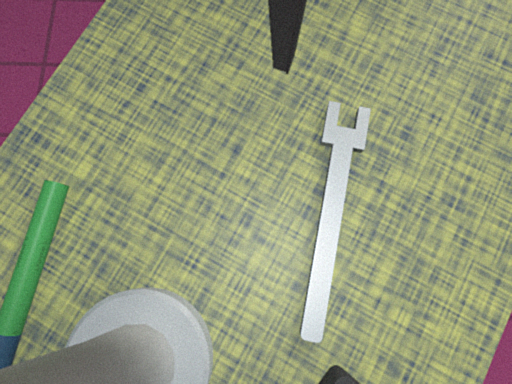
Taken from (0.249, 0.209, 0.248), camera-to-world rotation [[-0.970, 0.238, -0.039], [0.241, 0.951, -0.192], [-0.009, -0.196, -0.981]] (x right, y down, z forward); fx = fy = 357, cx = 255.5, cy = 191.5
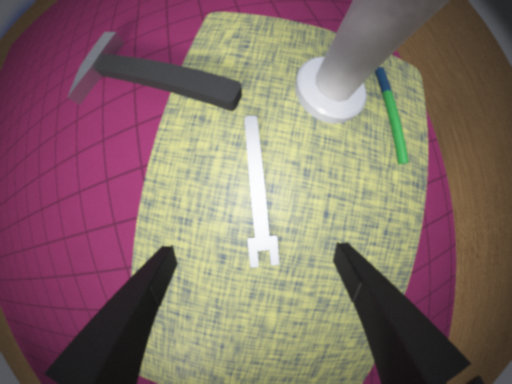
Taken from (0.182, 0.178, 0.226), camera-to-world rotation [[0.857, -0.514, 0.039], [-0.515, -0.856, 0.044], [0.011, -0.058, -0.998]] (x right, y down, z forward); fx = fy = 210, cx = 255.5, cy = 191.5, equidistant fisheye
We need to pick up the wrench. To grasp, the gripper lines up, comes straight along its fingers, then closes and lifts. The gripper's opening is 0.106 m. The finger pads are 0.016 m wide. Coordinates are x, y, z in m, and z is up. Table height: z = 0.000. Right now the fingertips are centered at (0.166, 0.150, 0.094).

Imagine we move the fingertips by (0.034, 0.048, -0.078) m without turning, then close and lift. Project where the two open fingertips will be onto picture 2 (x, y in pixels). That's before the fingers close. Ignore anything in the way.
(206, 180) and (310, 178)

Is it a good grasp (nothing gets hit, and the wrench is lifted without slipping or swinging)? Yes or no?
No
